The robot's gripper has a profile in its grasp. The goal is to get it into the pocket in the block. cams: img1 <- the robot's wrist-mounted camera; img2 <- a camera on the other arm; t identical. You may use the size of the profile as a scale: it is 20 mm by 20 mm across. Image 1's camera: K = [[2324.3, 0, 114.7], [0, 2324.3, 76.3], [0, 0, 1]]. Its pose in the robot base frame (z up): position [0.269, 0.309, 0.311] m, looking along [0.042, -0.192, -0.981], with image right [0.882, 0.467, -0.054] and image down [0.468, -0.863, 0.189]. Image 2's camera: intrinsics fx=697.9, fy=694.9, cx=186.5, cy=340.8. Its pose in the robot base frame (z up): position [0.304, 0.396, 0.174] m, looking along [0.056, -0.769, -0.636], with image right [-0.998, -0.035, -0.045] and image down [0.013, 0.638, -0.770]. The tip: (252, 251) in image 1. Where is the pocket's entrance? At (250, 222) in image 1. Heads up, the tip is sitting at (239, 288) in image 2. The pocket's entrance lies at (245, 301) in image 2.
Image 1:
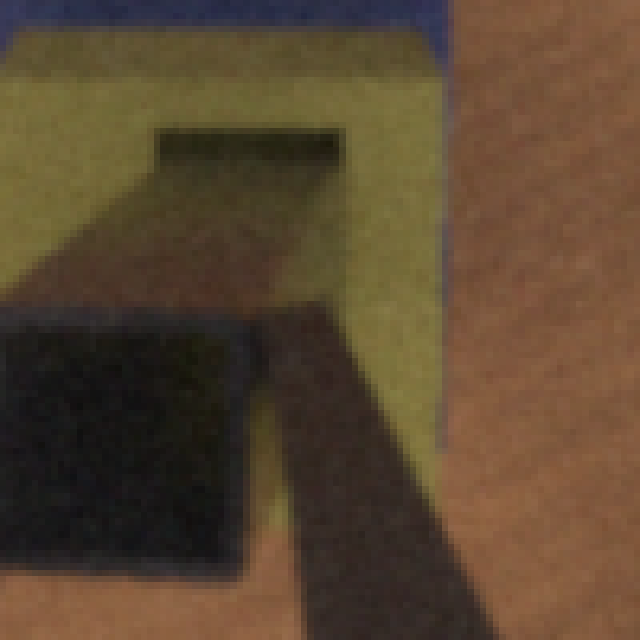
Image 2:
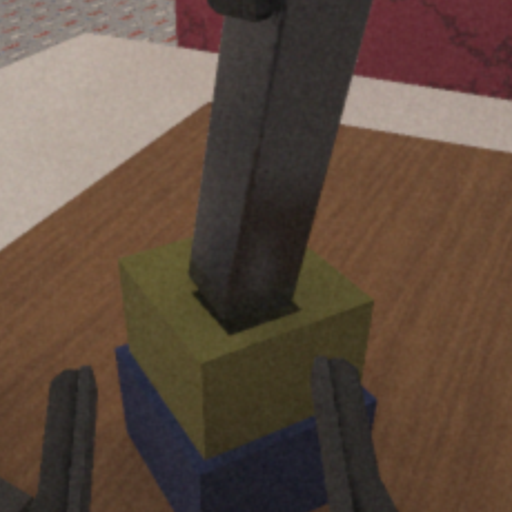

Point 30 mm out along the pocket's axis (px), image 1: (251, 302)
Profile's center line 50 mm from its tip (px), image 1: (177, 353)
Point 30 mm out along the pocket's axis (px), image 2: (246, 192)
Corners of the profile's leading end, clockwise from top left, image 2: (185, 272), (253, 259), (294, 304), (223, 320)
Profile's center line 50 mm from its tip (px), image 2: (279, 90)
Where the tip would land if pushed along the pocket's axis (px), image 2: (239, 296)
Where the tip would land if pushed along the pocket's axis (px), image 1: (252, 245)
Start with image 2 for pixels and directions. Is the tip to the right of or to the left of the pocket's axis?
Left
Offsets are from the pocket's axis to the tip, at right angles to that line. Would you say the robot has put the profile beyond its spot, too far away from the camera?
Yes
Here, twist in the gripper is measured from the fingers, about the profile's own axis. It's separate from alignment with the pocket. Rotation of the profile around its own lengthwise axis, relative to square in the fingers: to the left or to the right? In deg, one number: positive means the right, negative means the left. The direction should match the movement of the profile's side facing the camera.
-13
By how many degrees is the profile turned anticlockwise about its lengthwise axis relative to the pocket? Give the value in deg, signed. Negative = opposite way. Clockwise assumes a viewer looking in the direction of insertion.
0
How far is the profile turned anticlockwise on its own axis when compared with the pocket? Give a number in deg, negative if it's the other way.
0
